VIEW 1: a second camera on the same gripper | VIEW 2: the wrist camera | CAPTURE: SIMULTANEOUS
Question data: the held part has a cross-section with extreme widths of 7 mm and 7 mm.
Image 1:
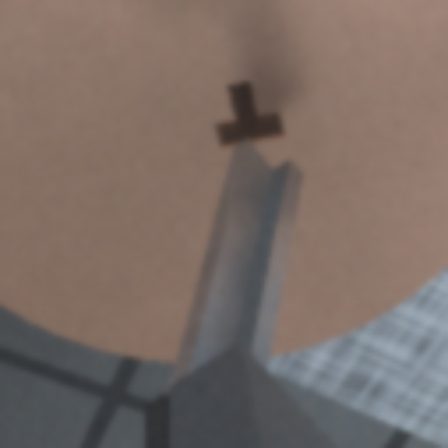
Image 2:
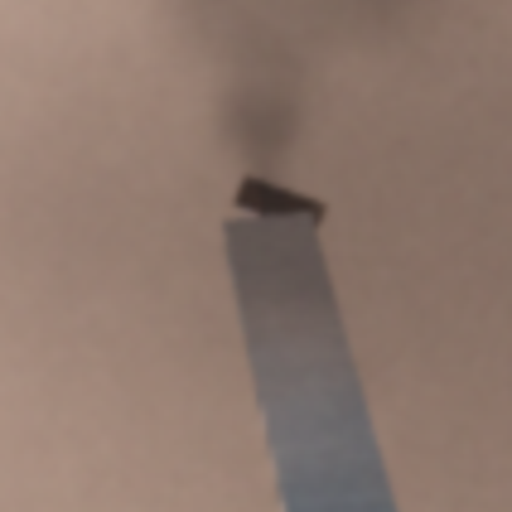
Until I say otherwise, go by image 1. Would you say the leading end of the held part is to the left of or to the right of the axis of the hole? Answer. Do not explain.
Right

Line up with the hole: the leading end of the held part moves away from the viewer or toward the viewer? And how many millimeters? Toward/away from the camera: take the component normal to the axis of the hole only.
1.7 mm toward

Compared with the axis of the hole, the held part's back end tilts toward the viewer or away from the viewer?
Away

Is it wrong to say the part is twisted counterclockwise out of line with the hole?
No

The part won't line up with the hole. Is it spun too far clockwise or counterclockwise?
It's spun 24° too far counterclockwise.

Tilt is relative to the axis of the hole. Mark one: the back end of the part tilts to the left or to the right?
left

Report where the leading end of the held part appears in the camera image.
[259, 166]

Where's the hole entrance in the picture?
[245, 112]

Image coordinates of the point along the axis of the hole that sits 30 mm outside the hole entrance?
[235, 252]

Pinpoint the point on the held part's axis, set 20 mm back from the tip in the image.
[235, 268]

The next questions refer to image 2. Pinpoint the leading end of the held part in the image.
[268, 255]

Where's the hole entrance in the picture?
[271, 229]

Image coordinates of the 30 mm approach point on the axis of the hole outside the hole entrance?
[284, 421]

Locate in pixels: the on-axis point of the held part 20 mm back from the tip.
[302, 393]

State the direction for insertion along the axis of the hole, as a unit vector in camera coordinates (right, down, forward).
[-0.09, -0.58, 0.81]

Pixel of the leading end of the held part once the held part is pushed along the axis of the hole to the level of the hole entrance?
[265, 201]

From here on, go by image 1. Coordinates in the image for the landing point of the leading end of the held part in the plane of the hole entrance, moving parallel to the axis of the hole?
[261, 127]
